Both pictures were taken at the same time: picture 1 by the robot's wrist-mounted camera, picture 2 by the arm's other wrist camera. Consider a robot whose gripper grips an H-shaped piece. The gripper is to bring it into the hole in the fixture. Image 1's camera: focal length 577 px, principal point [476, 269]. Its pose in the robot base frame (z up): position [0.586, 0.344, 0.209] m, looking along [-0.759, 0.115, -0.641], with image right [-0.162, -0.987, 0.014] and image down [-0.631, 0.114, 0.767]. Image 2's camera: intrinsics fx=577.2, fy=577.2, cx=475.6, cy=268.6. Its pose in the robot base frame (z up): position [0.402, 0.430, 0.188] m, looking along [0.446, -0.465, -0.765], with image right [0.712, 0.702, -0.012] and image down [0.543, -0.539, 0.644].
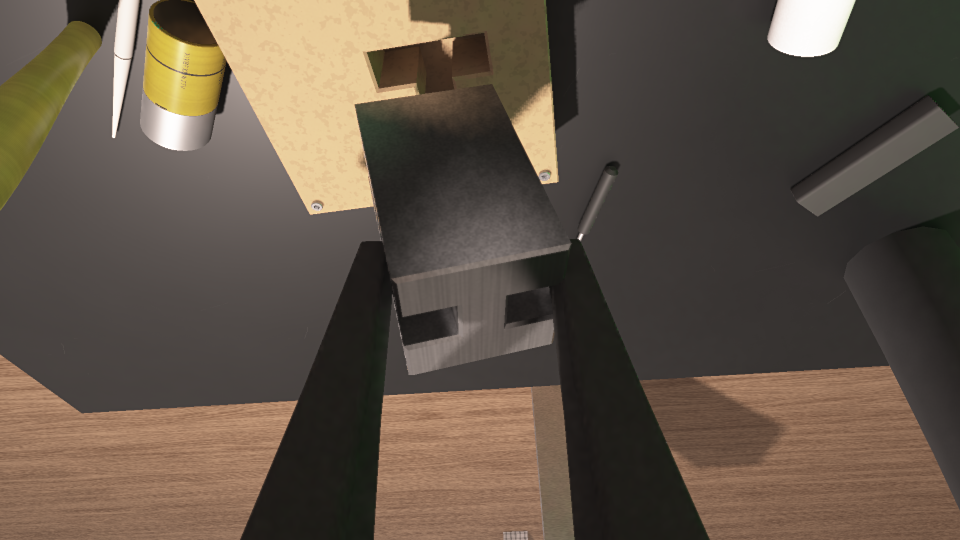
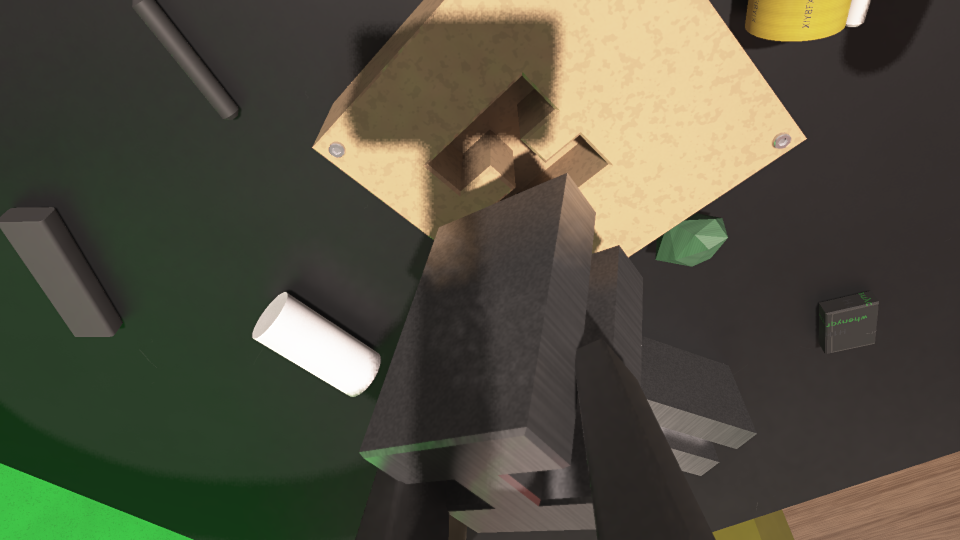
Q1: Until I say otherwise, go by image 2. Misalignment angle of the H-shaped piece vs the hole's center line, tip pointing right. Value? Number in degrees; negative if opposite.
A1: 12
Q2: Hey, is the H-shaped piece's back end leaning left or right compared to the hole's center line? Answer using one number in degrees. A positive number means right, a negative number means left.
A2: -12
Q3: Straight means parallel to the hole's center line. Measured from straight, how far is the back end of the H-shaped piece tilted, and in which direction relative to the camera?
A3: 7°, away from the camera
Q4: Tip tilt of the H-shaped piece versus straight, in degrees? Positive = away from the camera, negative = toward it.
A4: -7°
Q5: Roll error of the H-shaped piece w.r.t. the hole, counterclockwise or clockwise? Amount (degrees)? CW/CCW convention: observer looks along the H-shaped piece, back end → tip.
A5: clockwise, 9°
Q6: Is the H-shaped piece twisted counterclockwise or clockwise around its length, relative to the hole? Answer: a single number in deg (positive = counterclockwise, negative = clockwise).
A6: -9
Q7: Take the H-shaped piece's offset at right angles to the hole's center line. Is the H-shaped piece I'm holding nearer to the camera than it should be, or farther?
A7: It's farther than it should be.
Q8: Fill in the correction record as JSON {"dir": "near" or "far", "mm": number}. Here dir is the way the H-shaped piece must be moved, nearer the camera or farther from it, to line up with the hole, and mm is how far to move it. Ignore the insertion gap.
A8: {"dir": "near", "mm": 4.6}
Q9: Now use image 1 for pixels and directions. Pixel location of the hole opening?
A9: [437, 95]
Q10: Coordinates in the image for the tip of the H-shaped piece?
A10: [428, 148]
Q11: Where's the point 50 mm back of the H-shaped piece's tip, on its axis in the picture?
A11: [468, 271]
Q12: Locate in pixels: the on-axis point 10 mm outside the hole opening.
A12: [436, 112]
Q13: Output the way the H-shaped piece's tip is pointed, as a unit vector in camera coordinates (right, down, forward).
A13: [-0.25, -0.74, 0.62]
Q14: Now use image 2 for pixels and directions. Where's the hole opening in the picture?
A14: [518, 165]
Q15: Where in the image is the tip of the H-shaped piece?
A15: [540, 250]
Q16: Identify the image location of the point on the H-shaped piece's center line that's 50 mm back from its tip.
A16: [509, 422]
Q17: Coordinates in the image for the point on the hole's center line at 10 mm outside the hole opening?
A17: [519, 183]
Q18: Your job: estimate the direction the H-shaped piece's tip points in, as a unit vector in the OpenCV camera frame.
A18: [0.20, -0.73, 0.65]
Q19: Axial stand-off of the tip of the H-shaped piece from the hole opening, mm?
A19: 36.6 mm
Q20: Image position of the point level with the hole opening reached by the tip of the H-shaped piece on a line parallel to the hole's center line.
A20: [532, 177]
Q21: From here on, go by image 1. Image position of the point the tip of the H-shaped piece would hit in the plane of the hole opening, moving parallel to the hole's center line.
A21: [432, 80]
